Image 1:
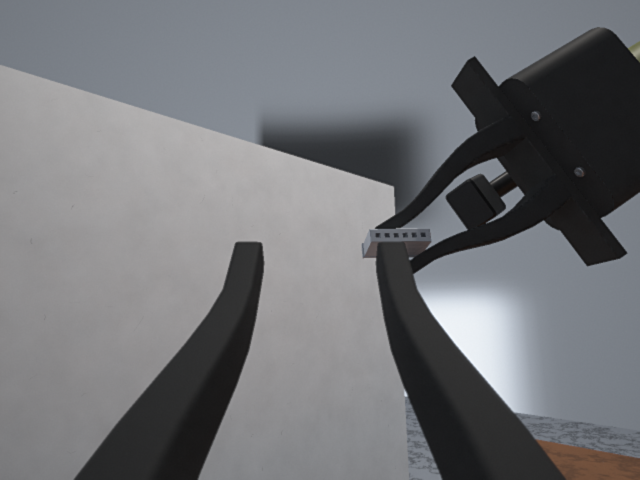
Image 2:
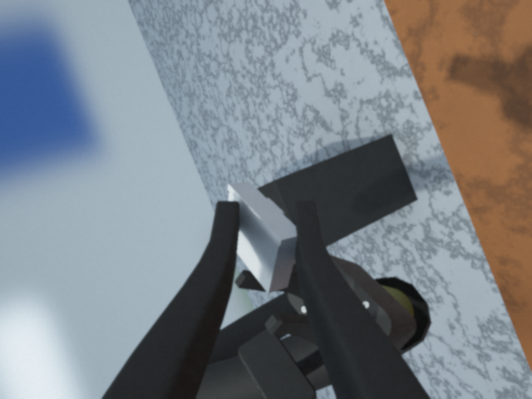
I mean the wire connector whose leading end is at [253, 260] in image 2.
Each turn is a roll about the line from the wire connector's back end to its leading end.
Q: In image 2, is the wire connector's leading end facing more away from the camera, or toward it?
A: Away
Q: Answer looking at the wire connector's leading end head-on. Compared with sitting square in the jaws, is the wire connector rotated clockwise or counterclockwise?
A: Clockwise
